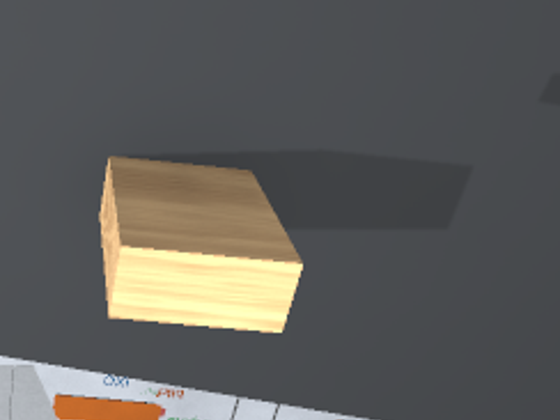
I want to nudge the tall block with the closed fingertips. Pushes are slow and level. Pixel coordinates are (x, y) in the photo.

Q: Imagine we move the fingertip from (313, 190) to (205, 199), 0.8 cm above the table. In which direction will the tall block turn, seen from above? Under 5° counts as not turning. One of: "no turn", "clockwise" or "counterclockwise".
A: no turn

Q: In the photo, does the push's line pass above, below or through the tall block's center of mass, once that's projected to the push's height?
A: Through it
